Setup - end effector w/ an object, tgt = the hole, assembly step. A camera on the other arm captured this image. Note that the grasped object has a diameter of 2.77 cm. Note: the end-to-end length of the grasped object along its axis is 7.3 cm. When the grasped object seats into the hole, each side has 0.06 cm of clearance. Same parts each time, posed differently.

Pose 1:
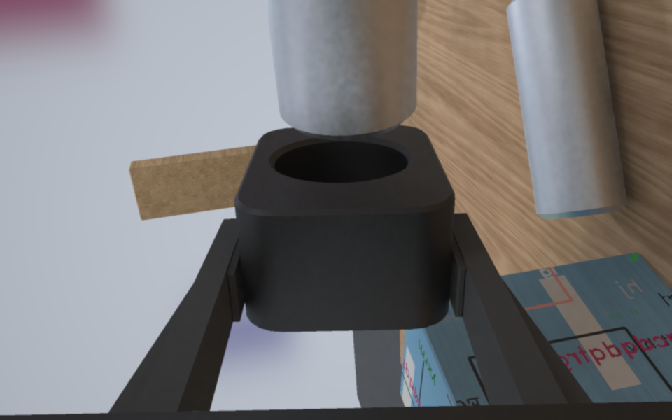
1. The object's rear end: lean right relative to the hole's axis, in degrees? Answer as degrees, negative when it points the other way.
-2
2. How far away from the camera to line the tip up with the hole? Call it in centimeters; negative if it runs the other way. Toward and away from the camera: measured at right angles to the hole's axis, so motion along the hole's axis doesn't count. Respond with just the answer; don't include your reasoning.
0.34
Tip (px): (348, 114)
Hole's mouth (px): (341, 156)
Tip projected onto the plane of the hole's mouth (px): (349, 161)

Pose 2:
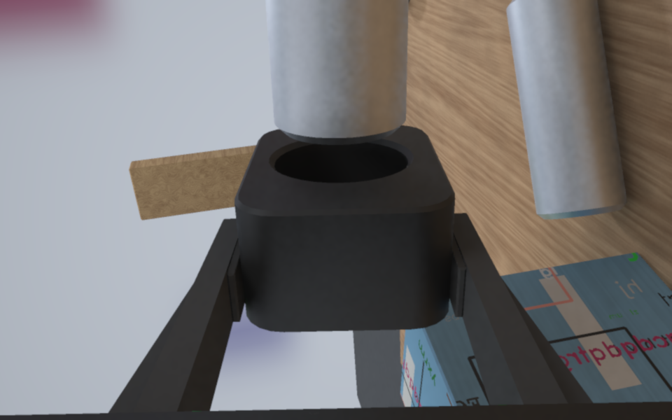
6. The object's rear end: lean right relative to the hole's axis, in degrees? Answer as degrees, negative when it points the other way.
0
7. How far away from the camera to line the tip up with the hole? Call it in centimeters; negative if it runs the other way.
0.00
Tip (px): (340, 127)
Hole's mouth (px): (341, 156)
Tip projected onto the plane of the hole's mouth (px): (341, 156)

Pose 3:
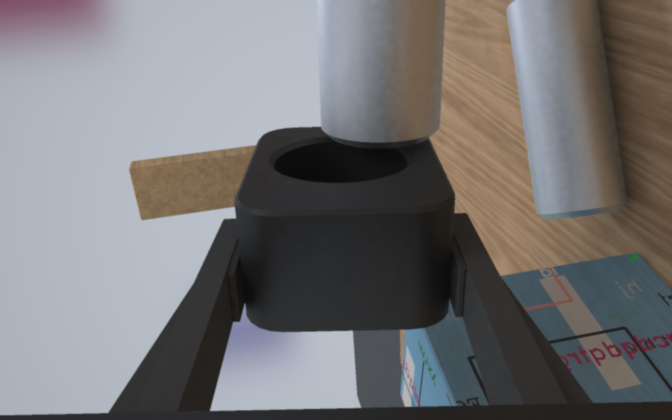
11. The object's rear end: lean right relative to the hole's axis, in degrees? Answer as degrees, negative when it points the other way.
0
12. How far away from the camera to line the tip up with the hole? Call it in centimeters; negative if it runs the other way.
-1.33
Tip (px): (380, 132)
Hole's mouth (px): (341, 156)
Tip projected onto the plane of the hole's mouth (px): (380, 137)

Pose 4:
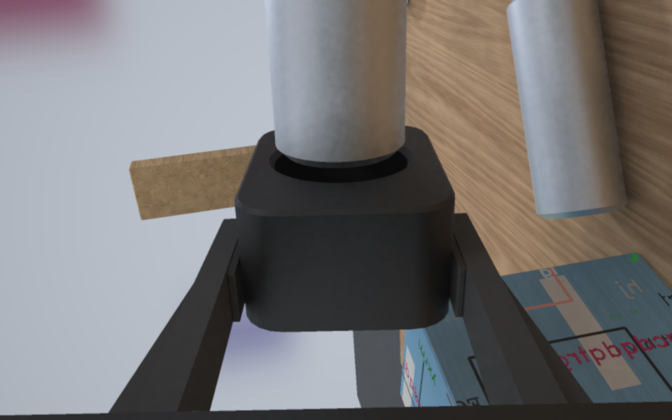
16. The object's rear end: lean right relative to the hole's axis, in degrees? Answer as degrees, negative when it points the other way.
0
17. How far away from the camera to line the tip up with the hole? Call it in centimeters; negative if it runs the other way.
-0.06
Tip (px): (340, 149)
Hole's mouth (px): (341, 156)
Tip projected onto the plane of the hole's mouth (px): (340, 155)

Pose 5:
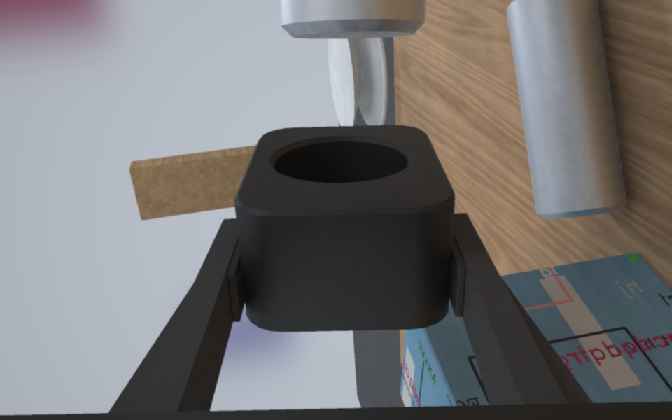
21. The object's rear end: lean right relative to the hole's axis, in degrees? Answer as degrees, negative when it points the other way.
0
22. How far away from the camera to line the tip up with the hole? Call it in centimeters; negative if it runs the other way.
0.27
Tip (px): (352, 35)
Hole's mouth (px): (341, 156)
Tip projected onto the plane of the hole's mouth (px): (354, 160)

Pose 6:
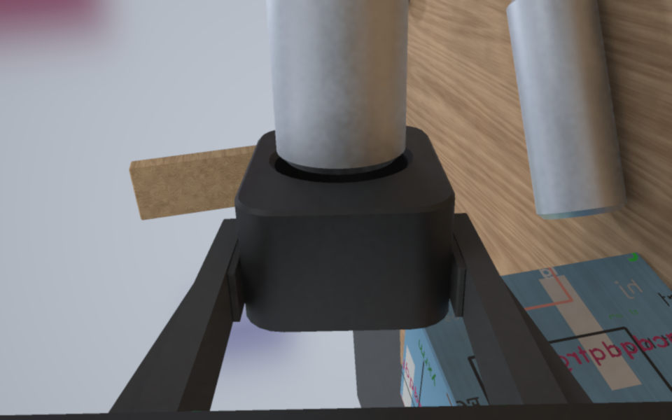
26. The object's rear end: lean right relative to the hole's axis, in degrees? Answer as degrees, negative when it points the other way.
0
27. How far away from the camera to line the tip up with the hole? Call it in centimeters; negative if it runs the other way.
-0.04
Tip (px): (341, 155)
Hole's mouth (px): (341, 156)
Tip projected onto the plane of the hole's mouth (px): (341, 156)

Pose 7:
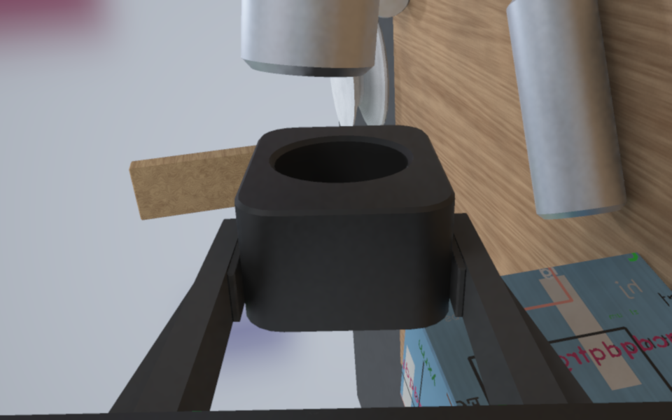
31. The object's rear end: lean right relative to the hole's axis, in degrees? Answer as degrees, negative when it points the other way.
5
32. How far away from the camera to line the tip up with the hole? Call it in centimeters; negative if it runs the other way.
-0.36
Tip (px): (307, 70)
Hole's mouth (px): (341, 156)
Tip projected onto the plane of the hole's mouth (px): (311, 152)

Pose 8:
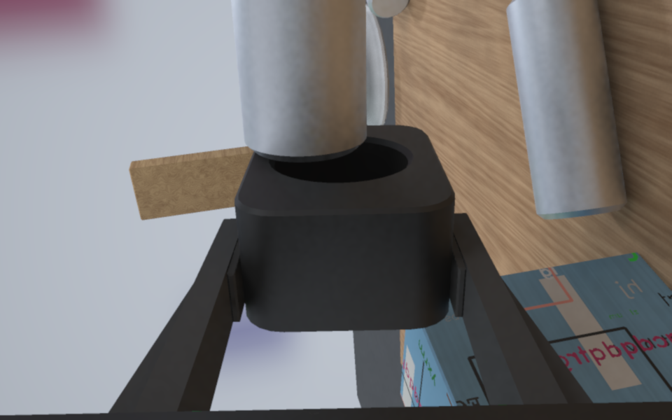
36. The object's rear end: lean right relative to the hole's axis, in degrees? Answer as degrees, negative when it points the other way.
0
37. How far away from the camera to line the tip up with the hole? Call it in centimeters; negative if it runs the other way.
-0.82
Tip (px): (306, 144)
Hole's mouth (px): (341, 156)
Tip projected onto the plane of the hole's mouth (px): (306, 146)
